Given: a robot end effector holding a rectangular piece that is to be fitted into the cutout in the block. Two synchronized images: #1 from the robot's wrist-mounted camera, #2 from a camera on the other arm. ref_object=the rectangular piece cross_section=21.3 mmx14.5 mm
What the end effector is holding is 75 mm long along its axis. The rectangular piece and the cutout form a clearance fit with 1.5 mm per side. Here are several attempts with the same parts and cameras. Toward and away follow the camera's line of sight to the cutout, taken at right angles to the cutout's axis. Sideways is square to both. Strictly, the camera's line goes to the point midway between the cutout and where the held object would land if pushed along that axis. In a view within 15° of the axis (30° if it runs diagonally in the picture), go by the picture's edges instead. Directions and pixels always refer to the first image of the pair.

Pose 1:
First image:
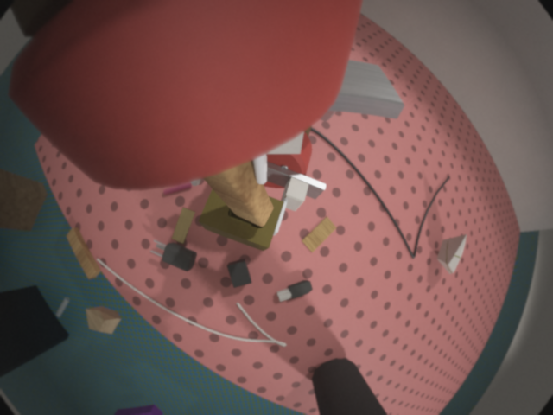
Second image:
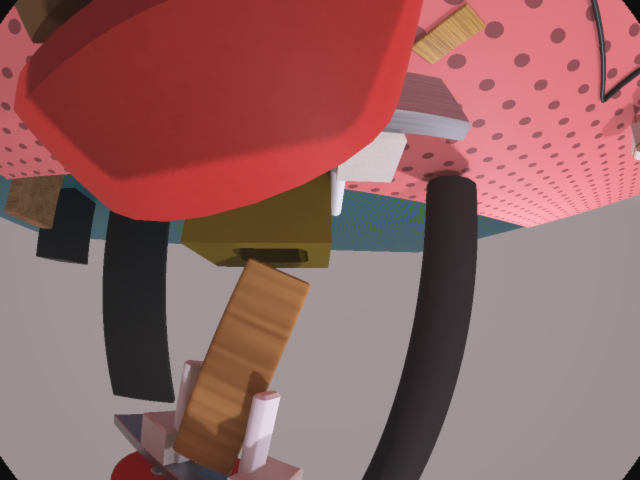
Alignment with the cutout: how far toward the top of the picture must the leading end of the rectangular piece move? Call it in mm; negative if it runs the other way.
1.4

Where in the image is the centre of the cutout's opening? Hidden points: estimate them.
[249, 210]

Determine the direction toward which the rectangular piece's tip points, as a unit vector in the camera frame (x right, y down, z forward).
[0.17, 0.40, 0.90]

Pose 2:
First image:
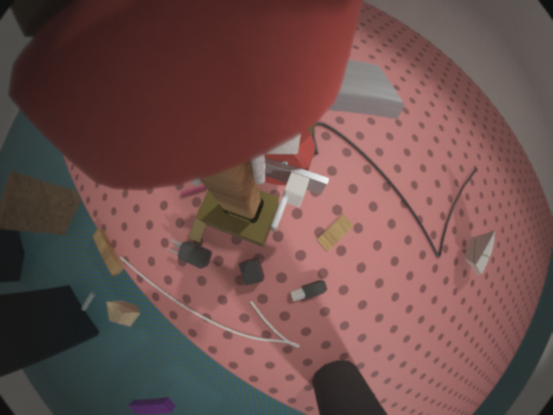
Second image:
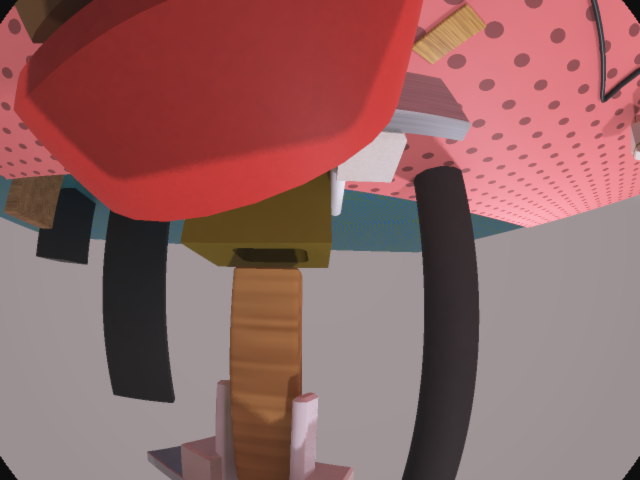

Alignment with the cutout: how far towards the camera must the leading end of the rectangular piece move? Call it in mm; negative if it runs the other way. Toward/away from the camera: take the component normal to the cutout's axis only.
0.3

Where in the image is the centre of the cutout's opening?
[243, 206]

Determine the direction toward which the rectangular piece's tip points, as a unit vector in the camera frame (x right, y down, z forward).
[-0.01, 0.28, 0.96]

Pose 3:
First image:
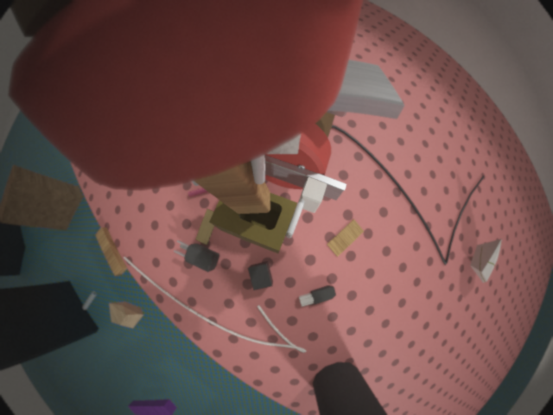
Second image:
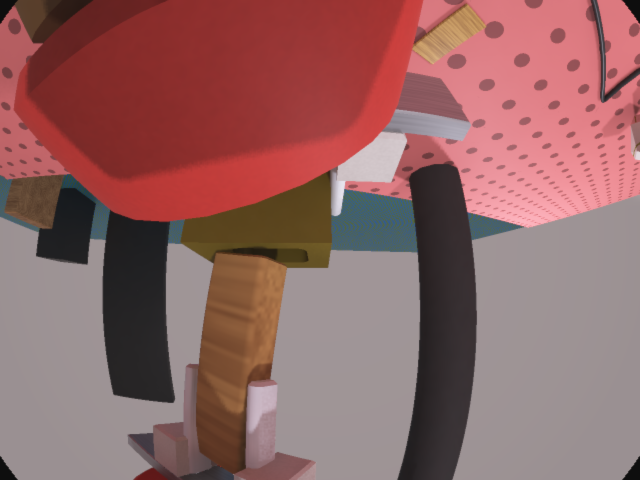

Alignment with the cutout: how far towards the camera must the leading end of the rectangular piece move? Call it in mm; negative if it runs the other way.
6.6

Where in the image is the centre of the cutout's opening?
[260, 211]

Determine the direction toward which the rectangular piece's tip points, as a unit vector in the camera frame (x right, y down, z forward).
[0.15, 0.26, 0.95]

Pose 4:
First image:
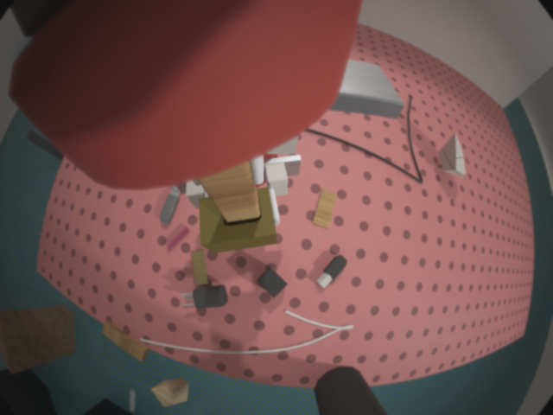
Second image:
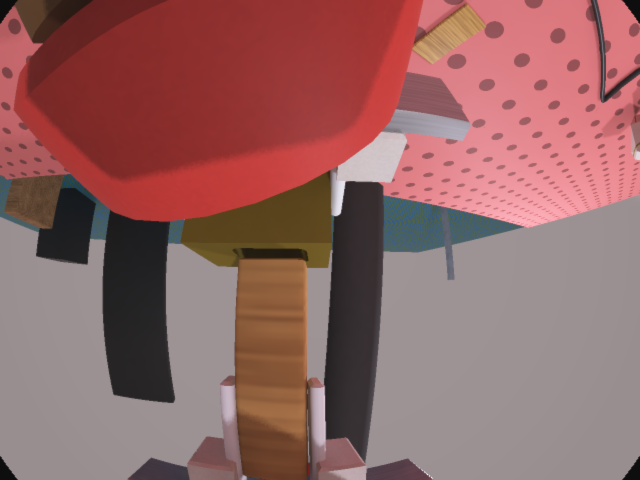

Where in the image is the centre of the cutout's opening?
[240, 210]

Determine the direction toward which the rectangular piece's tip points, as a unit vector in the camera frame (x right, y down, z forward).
[0.00, 0.37, 0.93]

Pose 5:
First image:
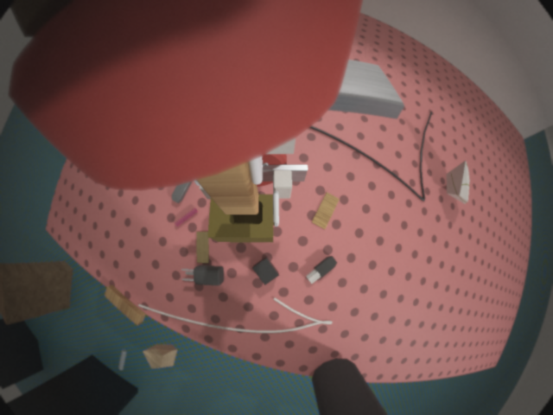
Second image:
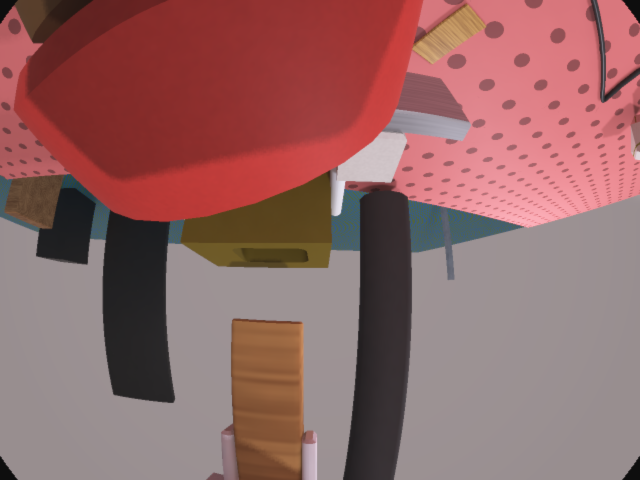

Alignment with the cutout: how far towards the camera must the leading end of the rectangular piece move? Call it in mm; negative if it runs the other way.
0.0

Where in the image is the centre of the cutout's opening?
[245, 212]

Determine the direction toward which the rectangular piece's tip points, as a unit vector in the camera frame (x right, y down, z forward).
[-0.01, 0.28, 0.96]

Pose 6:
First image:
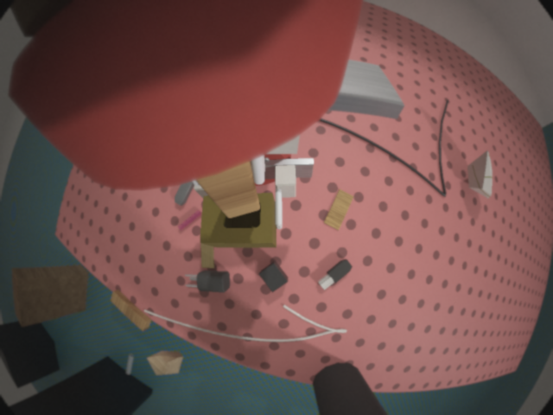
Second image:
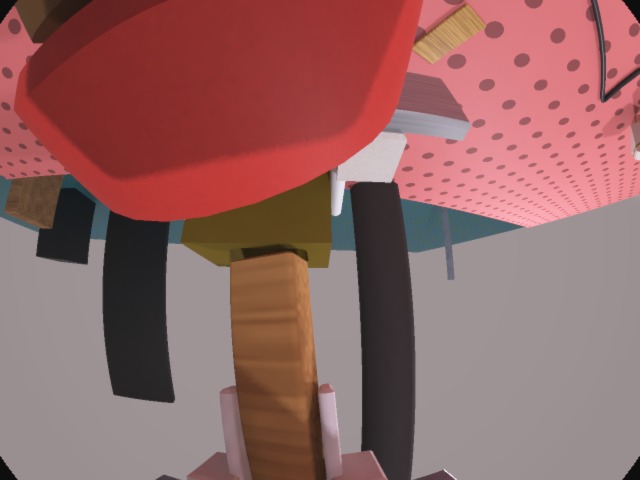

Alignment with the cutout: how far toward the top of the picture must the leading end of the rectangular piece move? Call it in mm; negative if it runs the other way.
-6.1

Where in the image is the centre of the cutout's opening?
[241, 214]

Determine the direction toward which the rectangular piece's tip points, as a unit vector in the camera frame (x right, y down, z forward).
[-0.01, 0.28, 0.96]
